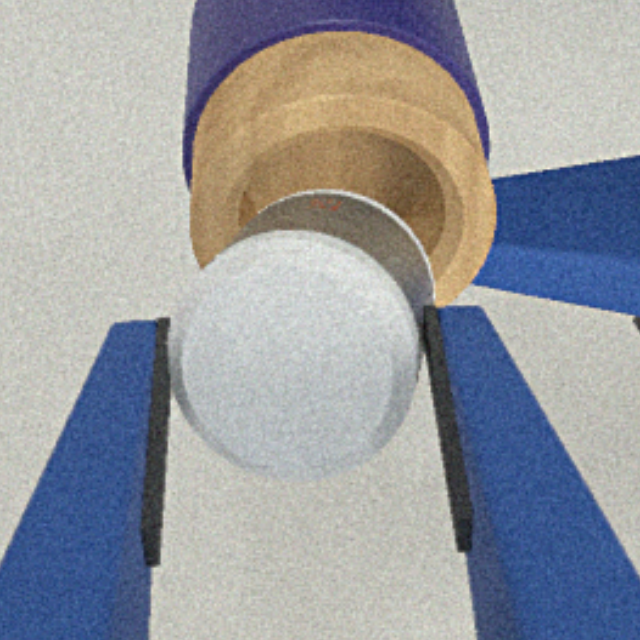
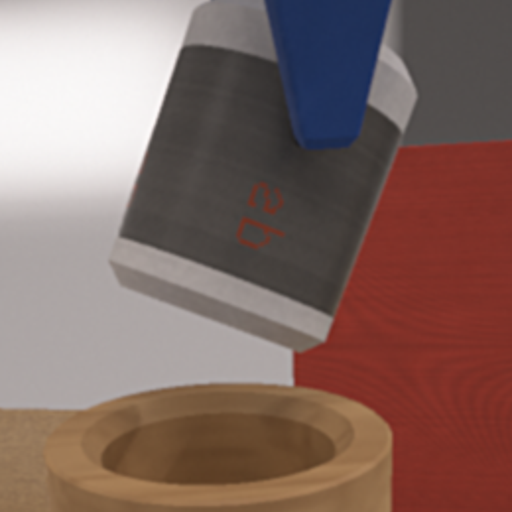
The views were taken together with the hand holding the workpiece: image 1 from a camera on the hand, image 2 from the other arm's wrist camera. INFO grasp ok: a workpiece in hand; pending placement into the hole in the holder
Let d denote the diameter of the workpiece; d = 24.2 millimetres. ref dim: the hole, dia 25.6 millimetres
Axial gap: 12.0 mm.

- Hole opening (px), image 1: x=343, y=227
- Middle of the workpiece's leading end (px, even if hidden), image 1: x=330, y=289
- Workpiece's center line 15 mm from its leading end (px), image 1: x=310, y=325
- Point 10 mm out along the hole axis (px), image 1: x=348, y=278
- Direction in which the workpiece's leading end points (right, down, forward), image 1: [0.17, -0.17, 0.97]
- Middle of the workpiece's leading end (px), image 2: x=210, y=319
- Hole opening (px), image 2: x=217, y=433
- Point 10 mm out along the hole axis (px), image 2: x=213, y=343
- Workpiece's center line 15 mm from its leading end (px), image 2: x=260, y=181
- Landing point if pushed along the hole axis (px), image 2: x=215, y=427
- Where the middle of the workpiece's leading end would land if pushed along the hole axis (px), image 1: x=325, y=228
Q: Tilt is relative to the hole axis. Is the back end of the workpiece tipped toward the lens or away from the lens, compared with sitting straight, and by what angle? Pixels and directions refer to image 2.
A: Away from the lens, 14.0°
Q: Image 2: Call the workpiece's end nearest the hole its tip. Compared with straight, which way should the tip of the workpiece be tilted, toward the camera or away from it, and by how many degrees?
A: Away from the camera, 14.0°
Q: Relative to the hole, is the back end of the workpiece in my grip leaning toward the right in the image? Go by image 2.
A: Yes
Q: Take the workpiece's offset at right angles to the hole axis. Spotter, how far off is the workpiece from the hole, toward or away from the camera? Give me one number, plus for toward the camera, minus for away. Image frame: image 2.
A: -2 mm
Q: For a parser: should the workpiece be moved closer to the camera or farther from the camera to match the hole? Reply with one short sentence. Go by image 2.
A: It should be moved closer to the camera.
